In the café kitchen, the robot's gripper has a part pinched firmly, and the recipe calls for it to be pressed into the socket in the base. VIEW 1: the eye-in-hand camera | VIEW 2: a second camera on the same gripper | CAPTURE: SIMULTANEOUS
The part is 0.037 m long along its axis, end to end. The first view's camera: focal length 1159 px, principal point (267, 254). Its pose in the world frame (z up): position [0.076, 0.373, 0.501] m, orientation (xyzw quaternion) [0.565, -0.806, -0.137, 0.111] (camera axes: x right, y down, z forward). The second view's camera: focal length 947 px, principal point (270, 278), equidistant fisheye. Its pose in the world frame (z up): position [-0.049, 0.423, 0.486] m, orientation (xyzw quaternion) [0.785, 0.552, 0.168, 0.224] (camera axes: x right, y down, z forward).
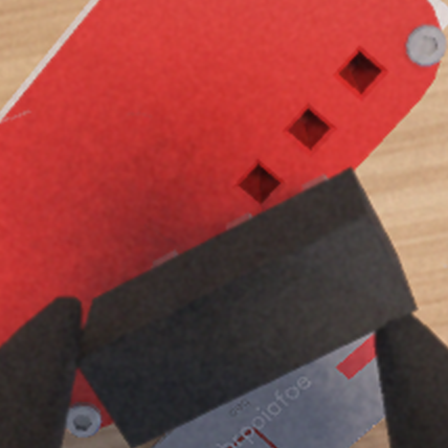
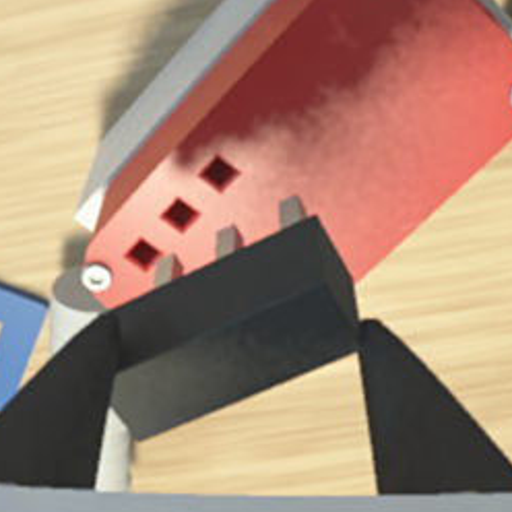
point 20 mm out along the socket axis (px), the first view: (317, 165)
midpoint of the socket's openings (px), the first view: (309, 130)

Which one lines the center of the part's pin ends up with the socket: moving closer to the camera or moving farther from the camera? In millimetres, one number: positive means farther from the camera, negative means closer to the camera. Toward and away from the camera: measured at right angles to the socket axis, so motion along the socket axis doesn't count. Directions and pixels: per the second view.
10

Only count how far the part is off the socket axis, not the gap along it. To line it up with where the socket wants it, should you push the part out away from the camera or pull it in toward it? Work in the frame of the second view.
Push out

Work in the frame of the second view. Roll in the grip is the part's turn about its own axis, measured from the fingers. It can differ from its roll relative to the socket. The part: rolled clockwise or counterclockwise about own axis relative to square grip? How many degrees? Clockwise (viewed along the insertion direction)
counterclockwise, 29.6 degrees
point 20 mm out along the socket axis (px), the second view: (173, 269)
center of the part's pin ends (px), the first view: (243, 228)
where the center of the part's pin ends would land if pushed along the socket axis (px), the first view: (243, 182)
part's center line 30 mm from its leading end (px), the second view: (226, 338)

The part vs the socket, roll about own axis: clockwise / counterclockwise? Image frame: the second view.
clockwise
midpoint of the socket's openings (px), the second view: (180, 215)
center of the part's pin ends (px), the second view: (230, 235)
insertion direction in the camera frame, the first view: [-0.02, -0.35, 0.94]

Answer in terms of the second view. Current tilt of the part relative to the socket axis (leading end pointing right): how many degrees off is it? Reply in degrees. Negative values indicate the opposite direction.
0.0

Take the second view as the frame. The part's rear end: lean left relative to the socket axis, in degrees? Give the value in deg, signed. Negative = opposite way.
0.0
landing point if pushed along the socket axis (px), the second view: (232, 176)
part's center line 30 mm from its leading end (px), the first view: (244, 311)
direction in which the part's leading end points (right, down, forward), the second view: [-0.02, -0.54, 0.84]

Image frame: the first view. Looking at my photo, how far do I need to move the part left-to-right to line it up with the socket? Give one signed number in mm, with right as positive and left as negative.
+11 mm

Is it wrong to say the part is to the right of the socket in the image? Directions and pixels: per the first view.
Yes
